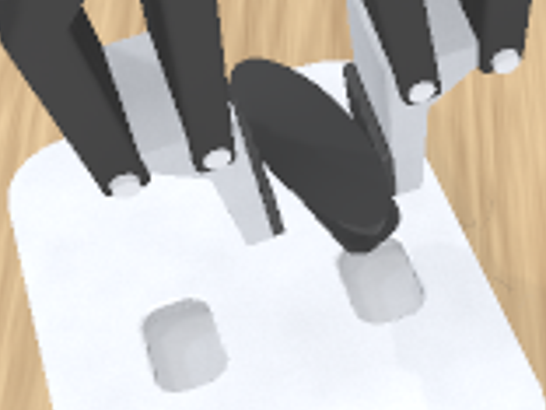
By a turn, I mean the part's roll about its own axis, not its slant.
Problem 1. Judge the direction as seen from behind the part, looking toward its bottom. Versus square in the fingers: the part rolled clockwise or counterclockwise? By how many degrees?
counterclockwise, 18°
